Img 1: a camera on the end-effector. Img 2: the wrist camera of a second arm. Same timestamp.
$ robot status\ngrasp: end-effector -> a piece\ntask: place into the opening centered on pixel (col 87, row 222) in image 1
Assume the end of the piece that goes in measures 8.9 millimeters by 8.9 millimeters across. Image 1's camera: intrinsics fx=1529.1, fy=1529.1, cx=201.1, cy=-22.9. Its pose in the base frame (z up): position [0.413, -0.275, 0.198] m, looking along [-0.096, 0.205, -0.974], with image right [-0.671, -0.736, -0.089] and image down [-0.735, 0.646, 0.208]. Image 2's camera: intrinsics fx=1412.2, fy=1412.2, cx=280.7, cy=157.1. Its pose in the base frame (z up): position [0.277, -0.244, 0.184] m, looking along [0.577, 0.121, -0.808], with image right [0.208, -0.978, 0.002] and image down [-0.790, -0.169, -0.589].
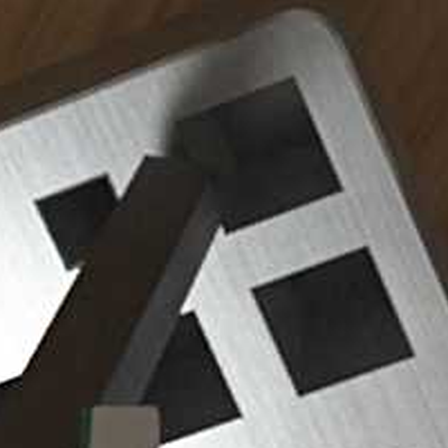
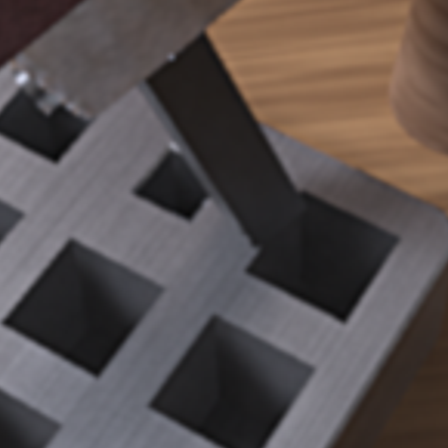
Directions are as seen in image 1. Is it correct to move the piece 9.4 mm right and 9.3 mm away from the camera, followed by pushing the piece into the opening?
No. That move goes the wrong way. Swing the piece's rear end 6 degrees right and 18 degrees towards the camera, pivoting on its tip. Turn it 24 degrees counterclockwise, as seen from its rear end. Shift the piece 9.4 mm left and 9.3 mm away from the camera. Then slide it straight in.
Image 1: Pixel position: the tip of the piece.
(182, 190)
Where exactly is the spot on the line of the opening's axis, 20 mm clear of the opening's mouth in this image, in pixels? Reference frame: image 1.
(57, 289)
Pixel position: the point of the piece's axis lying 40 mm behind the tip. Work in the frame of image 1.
(61, 427)
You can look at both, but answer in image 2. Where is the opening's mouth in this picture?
(180, 182)
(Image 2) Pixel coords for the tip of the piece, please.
(263, 209)
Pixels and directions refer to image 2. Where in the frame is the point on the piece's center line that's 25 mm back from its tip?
(193, 96)
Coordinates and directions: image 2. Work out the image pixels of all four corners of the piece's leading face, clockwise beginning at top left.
(220, 211), (271, 170), (307, 207), (255, 249)
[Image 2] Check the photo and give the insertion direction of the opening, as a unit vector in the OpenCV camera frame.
[0.00, 0.59, 0.81]
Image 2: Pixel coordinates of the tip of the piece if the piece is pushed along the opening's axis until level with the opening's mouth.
(263, 222)
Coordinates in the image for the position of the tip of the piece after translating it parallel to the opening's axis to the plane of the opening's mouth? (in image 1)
(185, 181)
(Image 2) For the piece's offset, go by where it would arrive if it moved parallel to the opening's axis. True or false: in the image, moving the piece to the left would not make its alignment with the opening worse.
True
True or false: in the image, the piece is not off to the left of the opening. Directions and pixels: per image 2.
True
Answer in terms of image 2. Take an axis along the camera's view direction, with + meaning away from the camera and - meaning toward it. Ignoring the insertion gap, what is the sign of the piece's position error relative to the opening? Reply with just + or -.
-
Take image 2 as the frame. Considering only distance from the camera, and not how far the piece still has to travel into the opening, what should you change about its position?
Move it farther from the camera
